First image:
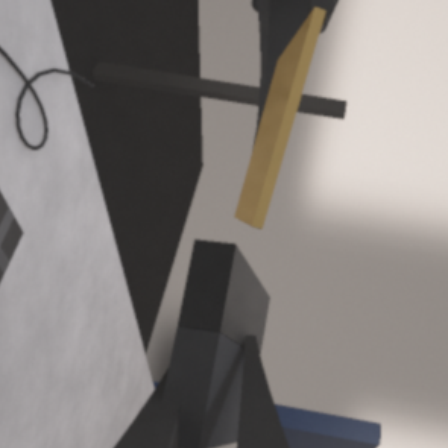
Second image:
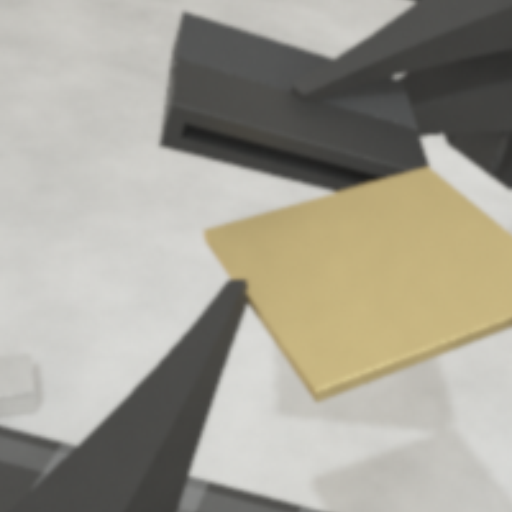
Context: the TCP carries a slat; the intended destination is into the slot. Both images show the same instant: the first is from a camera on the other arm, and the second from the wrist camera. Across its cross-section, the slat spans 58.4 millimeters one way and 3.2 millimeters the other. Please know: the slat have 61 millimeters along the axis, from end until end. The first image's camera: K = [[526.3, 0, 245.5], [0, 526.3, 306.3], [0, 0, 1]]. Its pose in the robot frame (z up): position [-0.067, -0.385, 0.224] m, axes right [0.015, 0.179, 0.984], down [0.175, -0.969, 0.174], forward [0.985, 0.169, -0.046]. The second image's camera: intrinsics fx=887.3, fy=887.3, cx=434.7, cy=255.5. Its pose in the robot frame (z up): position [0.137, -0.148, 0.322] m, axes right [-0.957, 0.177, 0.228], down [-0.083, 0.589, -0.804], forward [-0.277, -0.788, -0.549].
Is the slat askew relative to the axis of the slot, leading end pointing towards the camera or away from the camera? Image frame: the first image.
Away
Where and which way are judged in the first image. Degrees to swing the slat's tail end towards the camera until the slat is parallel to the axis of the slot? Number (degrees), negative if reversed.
-20
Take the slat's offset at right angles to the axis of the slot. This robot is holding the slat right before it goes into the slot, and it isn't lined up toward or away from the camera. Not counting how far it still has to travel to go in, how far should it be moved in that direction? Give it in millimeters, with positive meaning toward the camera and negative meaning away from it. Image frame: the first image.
-4.0 mm
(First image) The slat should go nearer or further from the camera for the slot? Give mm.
Further, 4.0 mm.
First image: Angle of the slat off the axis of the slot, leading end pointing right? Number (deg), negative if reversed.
-6
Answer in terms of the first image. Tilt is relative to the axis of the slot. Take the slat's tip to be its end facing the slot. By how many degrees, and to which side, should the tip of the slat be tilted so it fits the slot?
6° to the right
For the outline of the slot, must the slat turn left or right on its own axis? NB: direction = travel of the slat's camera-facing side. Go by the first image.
Left
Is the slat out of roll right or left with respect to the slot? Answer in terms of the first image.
Right
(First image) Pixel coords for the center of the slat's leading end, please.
(245, 222)
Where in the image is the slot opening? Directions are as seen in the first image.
(239, 272)
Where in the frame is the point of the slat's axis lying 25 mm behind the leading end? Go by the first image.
(266, 149)
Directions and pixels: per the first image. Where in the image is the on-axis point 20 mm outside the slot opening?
(249, 217)
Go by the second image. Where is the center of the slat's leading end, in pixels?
(322, 201)
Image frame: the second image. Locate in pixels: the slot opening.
(301, 162)
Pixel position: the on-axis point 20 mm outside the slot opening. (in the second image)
(306, 206)
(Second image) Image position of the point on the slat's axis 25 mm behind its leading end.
(371, 252)
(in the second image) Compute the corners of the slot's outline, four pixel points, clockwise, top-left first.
(184, 122), (413, 185), (407, 197), (180, 137)
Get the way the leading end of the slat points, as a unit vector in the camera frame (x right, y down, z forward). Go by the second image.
[-0.51, -0.49, 0.71]
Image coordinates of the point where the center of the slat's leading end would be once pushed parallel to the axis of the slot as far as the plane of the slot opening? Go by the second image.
(317, 165)
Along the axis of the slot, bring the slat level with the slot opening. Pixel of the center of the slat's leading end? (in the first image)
(237, 269)
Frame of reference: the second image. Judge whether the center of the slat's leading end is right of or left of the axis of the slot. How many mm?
3.8 mm right
